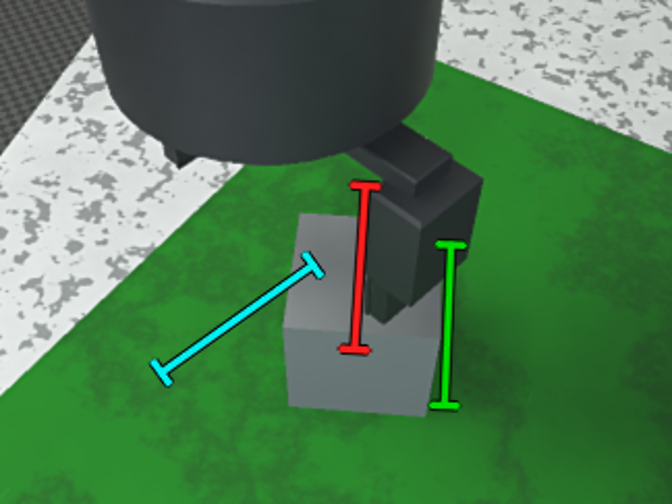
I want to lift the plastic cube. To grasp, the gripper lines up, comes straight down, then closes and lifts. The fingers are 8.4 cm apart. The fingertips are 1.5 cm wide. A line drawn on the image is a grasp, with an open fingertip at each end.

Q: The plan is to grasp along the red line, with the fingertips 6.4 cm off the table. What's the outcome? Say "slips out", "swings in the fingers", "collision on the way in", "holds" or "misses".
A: misses
